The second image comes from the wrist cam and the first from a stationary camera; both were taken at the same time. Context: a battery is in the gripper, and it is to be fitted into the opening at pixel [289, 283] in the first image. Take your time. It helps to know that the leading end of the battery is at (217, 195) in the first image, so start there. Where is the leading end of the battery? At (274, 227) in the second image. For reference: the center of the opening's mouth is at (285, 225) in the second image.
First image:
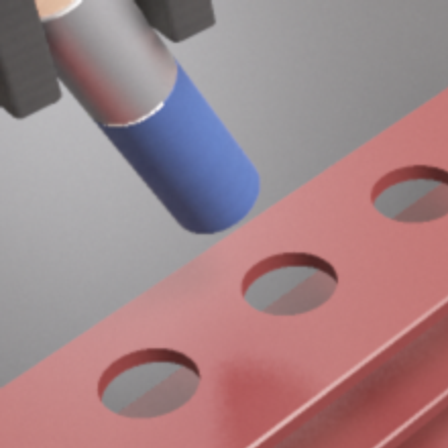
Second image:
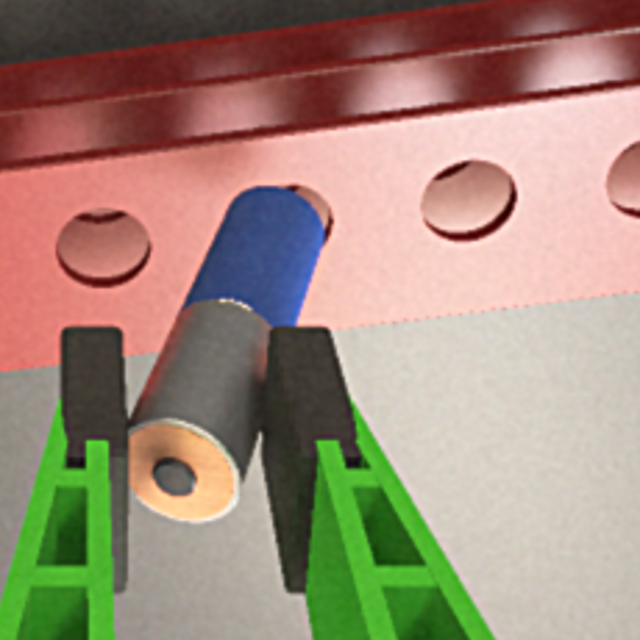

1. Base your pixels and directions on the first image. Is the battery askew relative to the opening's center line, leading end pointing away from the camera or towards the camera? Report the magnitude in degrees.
12° away
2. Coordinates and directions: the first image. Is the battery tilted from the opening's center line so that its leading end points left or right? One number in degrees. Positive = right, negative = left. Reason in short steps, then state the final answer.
Leading end at (217, 195)
30 mm back along its center line: (121, 72)
If it were straight, that would be at (182, 26)
The difference has a component of 68.5 px left
At about 7.41 px/mm, that's 68.5 / 7.41 = 9.2 mm
Its tail end leans asin(9.2 / 30) = 18° that way, so its leading end points right
=> 18
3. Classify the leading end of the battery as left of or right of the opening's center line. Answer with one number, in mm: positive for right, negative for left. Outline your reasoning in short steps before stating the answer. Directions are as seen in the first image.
Leading end at (217, 195), opening at (289, 283)
Gap along the axis ≈ 14.4 mm
Pushed straight in, it lands at (231, 268)
Its miss has a component of 54.0 px left
Scale that way ≈ 6.54 px/mm
Offset = 54.0 / 6.54 = 8.3 mm
=> -8.3
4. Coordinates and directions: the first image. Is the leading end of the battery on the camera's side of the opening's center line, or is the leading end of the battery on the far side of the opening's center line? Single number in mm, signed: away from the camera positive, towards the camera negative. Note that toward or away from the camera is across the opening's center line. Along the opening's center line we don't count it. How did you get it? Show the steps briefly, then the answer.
The first image: leading end at (217, 195), opening at (289, 283)
The second image: leading end at (274, 227), opening at (285, 225)
Let g be the gap along the axis, d the offset away from the first image's camera, and s the offset to the right in the first image
s ≈ -8.3 mm
In the first image it looks 14.6 mm out along the axis: 0.76 g + 0.65 d + 0.01 s = 14.6
In the second image it looks -0.2 mm out along the axis: 0.56 g - 0.57 d + 0.6 s = -0.2
Solving: g = 14.4 mm, d = 5.8 mm
=> 5.8
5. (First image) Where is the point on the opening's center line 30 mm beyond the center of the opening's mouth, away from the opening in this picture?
(262, 126)
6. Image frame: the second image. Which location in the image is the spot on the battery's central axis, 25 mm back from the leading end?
(231, 334)
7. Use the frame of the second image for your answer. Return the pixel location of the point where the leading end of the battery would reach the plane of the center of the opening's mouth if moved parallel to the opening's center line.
(259, 175)
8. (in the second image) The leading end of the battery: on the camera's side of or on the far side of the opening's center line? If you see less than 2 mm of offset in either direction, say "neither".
camera's side
